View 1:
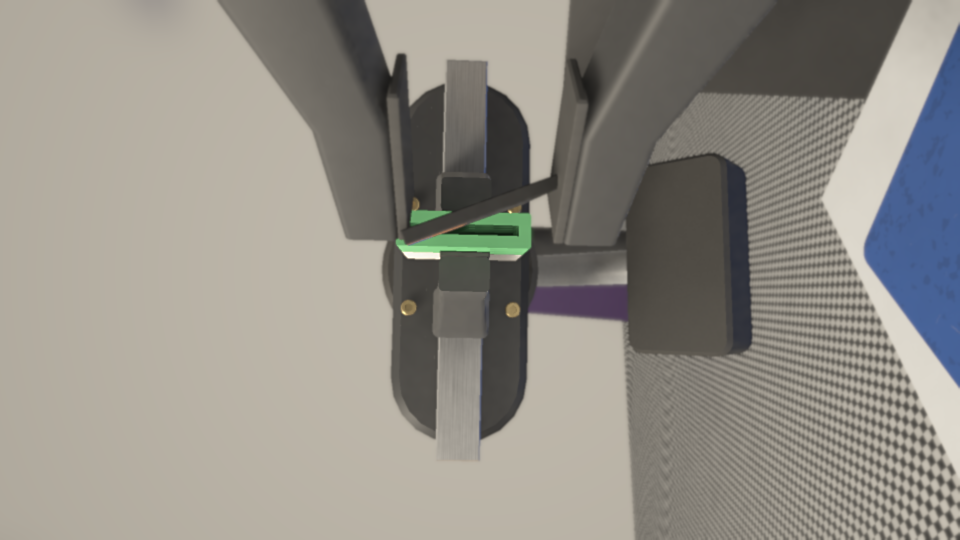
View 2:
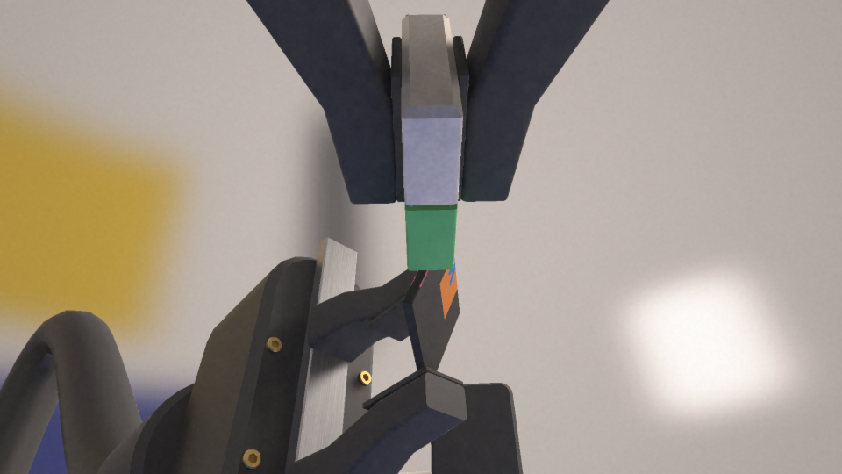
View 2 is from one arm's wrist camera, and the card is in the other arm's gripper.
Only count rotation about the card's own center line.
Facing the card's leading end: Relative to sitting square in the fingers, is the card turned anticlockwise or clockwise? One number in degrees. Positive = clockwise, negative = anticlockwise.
21

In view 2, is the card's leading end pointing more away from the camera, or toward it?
Toward

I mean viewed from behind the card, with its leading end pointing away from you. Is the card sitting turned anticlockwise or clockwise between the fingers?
Anticlockwise

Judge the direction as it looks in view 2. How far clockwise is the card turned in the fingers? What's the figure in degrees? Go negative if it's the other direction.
21
